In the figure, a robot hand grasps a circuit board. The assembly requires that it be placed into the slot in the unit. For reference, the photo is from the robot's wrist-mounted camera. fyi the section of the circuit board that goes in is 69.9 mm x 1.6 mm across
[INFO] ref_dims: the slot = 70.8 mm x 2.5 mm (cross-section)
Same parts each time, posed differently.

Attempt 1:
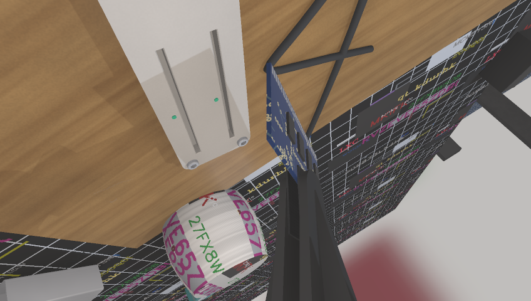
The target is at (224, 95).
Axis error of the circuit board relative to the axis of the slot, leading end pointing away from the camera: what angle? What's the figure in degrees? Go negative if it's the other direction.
11
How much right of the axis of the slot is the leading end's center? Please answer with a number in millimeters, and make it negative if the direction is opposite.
20.4
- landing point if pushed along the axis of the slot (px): (266, 78)

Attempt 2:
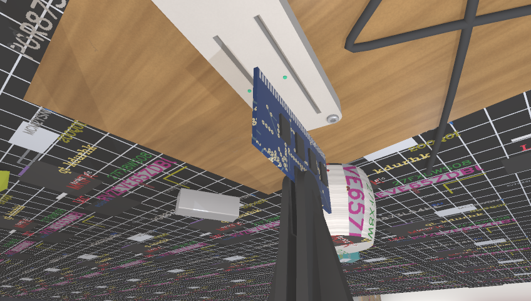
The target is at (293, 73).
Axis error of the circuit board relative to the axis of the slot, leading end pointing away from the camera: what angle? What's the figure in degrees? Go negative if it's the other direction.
0
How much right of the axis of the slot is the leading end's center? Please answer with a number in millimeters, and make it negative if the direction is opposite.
0.0
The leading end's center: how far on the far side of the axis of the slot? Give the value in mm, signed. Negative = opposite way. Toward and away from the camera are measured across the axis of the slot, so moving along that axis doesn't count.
0.0
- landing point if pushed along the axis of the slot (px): (293, 73)

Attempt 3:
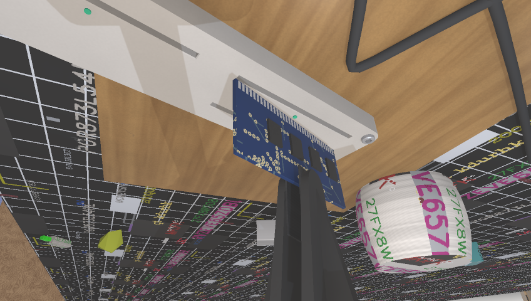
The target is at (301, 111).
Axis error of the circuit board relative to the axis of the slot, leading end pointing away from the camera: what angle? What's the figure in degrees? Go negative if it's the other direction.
0
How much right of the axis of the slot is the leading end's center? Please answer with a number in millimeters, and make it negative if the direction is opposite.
-4.8
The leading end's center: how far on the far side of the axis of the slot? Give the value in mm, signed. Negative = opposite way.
-3.5
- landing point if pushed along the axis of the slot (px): (290, 108)

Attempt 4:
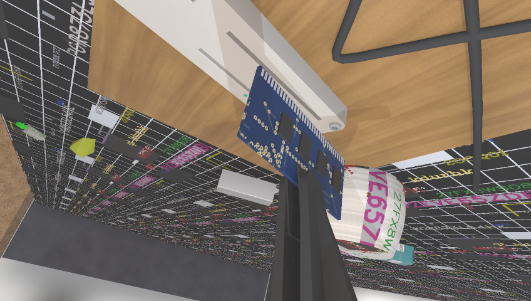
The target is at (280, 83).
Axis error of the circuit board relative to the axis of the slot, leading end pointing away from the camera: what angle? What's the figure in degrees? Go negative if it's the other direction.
7
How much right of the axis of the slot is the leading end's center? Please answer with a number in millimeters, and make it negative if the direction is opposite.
16.2
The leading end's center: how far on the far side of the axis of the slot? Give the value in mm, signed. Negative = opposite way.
-6.3
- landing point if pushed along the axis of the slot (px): (315, 82)

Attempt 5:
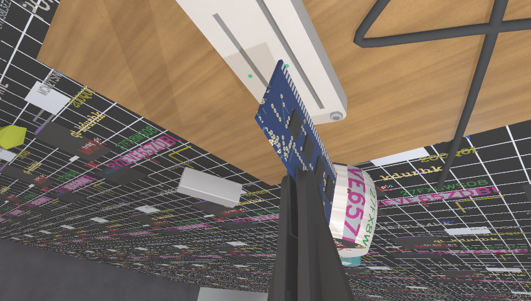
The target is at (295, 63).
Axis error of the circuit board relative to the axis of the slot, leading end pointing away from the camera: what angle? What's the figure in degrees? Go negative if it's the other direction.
9
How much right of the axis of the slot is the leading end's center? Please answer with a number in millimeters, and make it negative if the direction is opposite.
10.8
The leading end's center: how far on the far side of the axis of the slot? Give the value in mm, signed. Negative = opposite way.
10.5
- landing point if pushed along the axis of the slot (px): (316, 81)

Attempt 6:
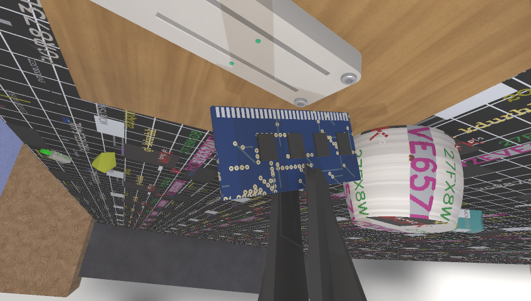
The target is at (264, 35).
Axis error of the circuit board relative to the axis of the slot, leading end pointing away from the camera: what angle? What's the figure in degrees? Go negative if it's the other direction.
-13
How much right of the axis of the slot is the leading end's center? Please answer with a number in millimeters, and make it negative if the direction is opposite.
13.3
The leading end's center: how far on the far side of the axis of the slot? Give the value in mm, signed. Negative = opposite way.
15.2
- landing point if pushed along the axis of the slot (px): (294, 63)

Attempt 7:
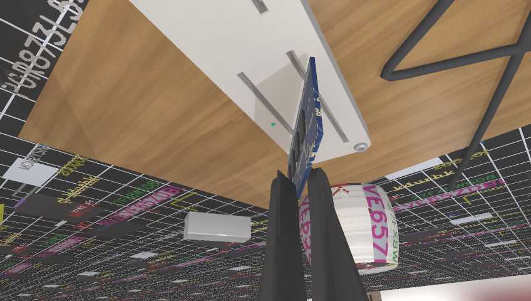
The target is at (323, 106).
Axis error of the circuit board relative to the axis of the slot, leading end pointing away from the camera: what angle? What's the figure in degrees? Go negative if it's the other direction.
2
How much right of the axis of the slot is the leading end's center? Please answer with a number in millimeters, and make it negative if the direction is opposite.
-11.5
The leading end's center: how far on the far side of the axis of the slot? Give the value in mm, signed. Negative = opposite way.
0.9
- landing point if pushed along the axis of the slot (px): (297, 112)
